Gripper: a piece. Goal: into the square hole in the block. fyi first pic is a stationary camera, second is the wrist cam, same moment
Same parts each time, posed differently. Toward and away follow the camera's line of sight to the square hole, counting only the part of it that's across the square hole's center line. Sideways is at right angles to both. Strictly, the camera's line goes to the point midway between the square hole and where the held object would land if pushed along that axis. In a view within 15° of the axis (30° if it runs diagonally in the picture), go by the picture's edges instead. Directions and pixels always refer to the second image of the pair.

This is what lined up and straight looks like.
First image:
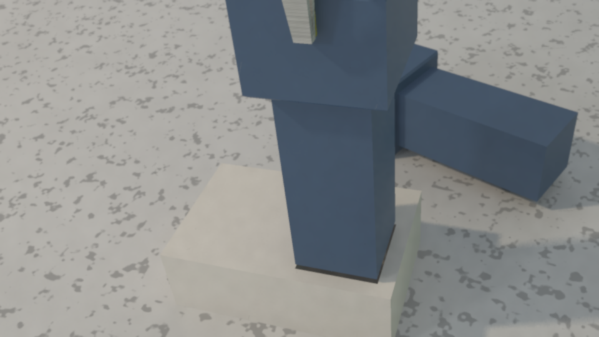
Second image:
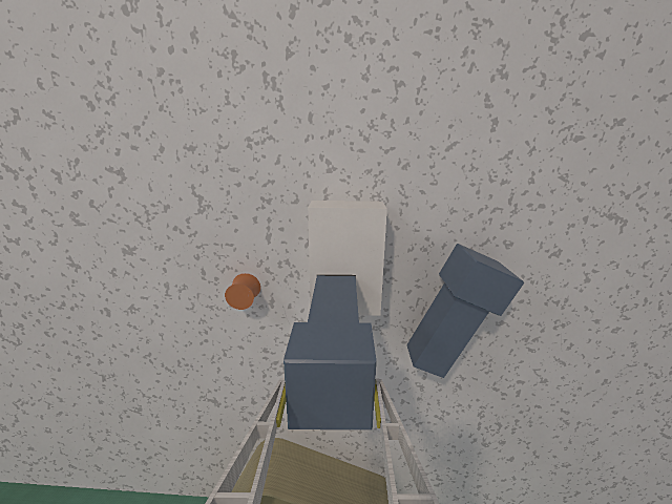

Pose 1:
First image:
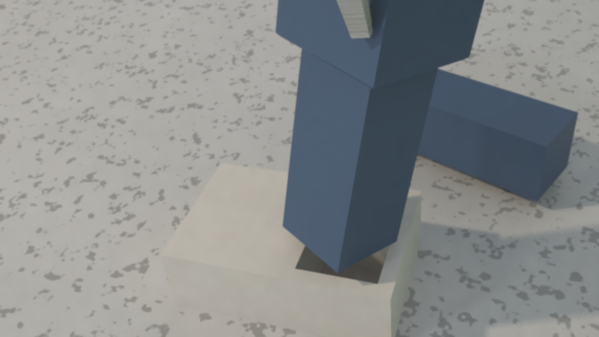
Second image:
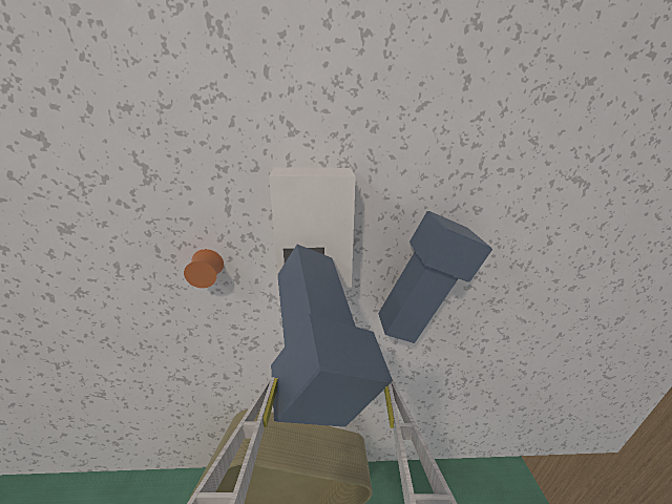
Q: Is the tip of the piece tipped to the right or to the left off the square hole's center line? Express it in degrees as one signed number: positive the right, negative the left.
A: -9

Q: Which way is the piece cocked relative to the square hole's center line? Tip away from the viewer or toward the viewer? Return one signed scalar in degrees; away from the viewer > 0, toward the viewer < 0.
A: -9

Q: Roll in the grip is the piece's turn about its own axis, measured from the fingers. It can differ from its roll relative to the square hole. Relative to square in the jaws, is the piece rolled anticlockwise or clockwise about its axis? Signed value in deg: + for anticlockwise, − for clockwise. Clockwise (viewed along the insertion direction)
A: -33
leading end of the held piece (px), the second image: [305, 266]
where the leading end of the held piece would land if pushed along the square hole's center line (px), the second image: [305, 262]

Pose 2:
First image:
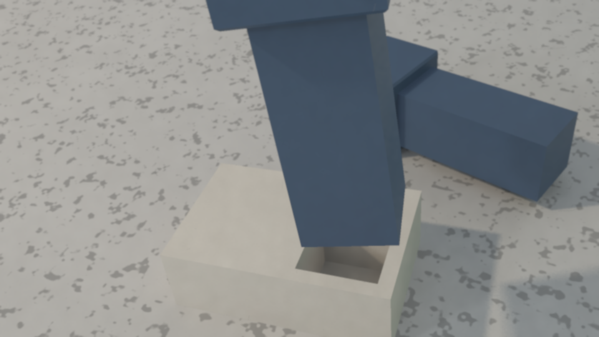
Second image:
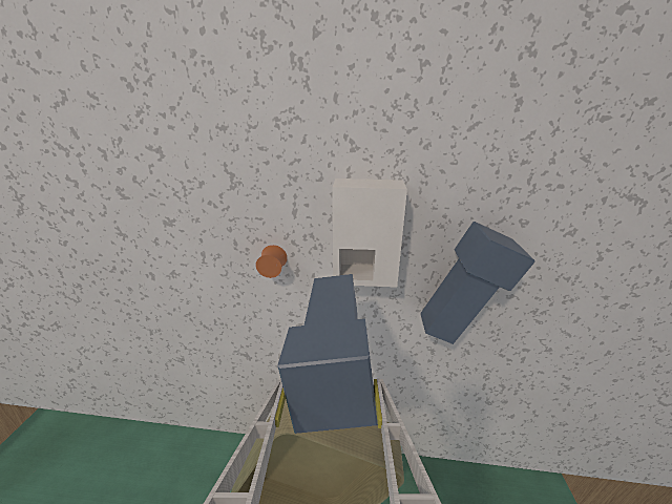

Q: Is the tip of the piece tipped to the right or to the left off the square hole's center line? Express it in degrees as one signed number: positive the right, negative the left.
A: -3

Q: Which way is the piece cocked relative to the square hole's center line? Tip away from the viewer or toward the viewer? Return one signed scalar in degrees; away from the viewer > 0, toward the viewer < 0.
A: 7

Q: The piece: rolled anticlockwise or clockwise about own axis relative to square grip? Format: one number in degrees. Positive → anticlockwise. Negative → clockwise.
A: 8
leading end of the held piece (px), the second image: [335, 293]
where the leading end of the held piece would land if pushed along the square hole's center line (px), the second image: [338, 273]

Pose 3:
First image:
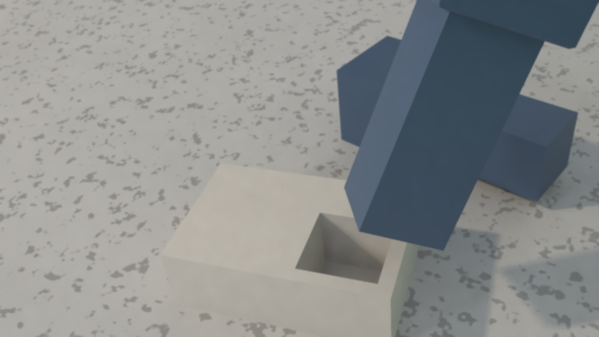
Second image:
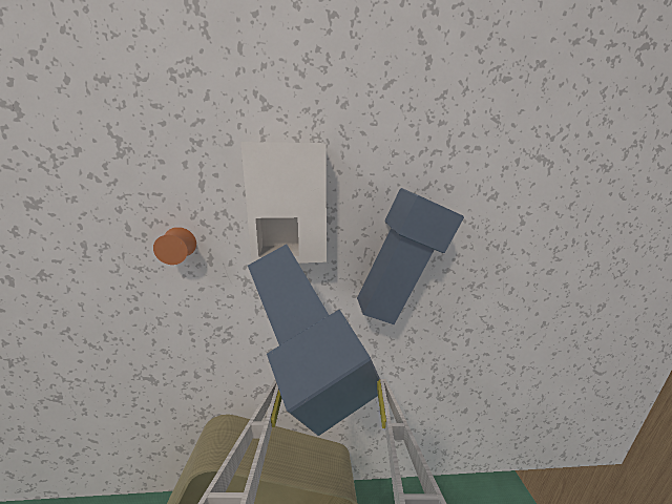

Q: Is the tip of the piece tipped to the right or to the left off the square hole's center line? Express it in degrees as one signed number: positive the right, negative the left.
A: -24

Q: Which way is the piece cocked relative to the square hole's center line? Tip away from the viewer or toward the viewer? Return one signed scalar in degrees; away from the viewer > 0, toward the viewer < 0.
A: -13

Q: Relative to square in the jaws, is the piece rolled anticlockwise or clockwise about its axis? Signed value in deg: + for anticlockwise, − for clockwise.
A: 17
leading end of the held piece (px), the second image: [276, 268]
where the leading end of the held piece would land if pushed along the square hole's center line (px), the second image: [277, 259]

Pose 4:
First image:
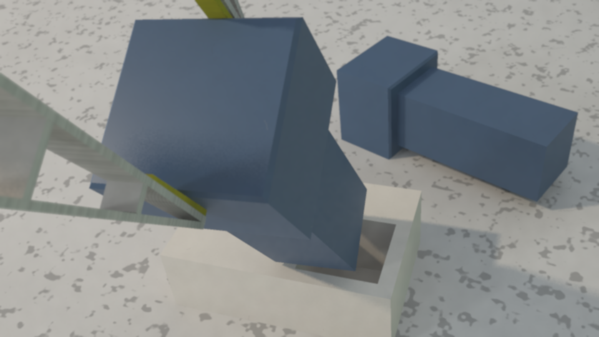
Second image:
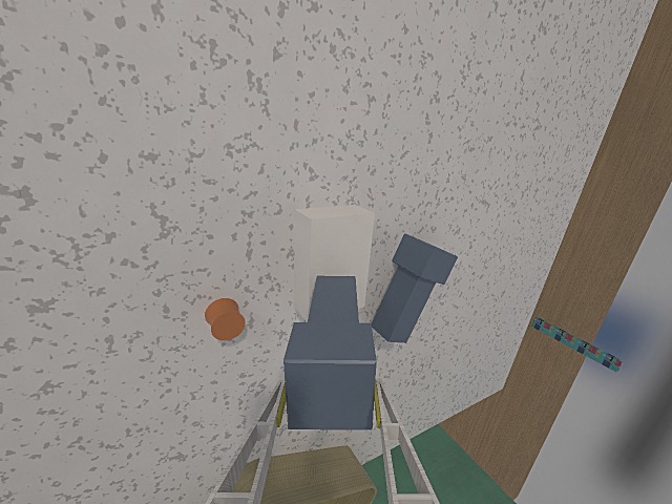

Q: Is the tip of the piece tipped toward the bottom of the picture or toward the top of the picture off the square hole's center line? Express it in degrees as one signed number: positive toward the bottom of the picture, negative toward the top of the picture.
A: -22

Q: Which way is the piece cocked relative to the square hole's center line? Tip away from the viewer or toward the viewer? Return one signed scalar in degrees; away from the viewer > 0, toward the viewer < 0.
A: 25

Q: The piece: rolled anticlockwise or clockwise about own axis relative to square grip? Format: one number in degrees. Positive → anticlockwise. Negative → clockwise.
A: 0
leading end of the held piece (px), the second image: [336, 293]
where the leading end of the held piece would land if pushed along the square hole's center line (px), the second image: [329, 287]
